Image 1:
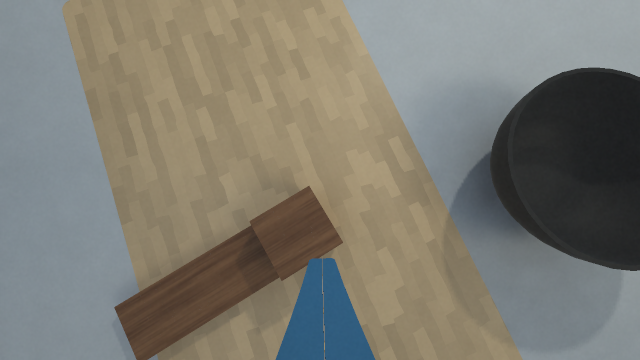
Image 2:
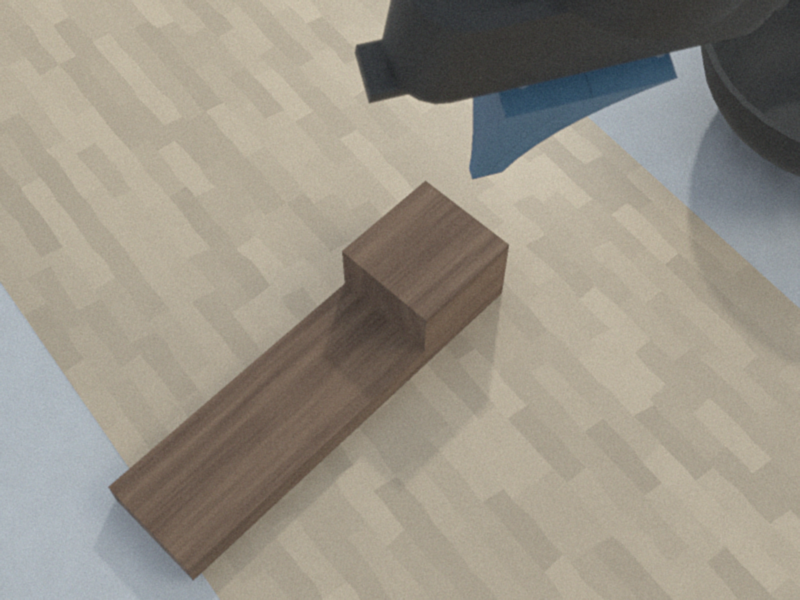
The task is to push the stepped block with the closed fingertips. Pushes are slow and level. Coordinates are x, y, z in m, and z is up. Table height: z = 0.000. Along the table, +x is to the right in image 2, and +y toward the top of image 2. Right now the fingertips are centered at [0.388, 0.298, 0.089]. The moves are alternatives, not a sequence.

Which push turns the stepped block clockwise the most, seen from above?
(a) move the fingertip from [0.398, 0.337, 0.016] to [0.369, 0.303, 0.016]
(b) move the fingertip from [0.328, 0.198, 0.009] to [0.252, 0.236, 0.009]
(b)
